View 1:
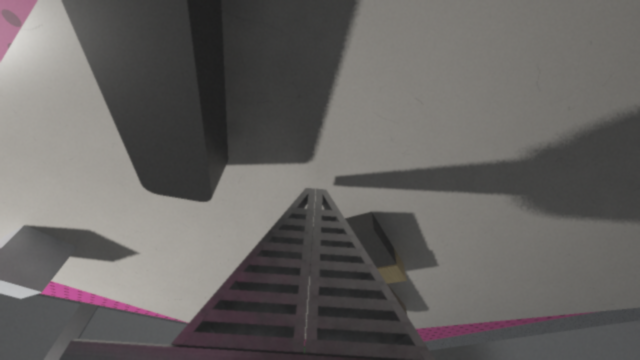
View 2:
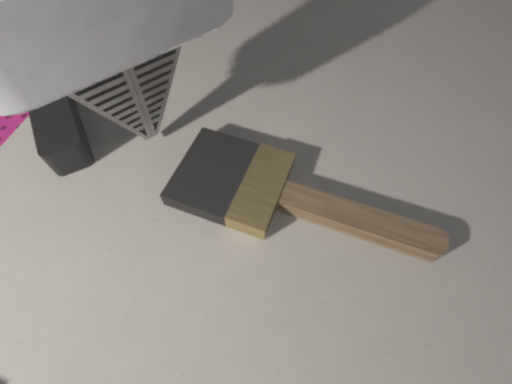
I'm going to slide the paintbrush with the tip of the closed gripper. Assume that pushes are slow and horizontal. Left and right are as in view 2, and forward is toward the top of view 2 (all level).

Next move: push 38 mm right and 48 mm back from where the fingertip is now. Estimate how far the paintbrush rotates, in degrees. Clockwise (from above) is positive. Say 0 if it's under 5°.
-10
